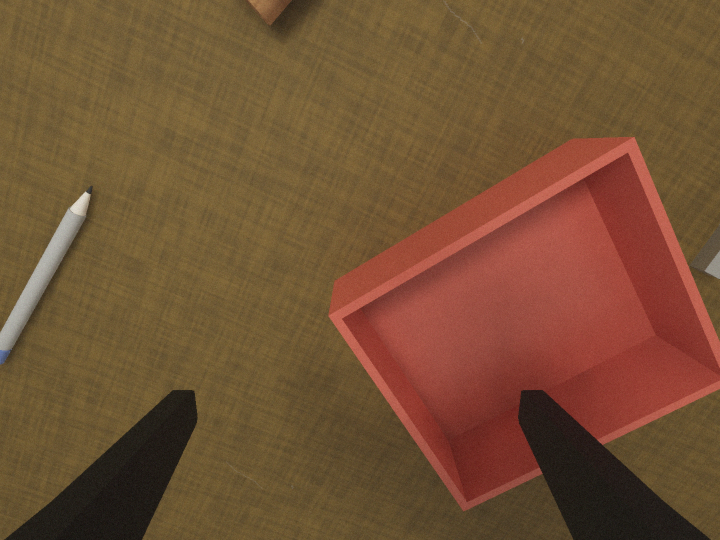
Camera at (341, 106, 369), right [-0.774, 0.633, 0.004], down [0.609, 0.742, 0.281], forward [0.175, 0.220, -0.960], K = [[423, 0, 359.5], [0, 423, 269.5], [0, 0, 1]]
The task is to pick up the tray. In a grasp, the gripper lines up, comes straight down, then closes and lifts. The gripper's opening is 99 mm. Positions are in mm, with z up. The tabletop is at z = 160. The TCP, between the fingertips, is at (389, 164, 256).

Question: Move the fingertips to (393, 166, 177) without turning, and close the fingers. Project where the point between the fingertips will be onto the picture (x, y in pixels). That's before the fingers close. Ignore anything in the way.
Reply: (354, 316)

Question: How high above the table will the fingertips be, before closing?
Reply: 17 mm

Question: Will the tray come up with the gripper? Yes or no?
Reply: Yes

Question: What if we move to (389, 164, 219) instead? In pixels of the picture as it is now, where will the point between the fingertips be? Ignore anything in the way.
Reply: (358, 347)

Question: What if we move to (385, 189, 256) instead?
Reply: (415, 448)

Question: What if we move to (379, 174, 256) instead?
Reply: (403, 409)

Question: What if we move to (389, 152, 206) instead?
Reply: (339, 312)
